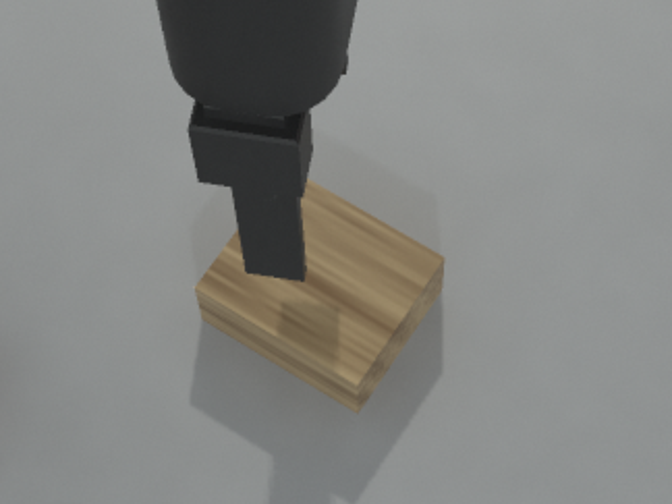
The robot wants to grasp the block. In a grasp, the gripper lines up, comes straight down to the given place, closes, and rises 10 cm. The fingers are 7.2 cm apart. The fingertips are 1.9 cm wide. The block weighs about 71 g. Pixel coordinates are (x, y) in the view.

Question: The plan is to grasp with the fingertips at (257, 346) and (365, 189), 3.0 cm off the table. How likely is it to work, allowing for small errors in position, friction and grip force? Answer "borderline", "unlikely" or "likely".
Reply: borderline
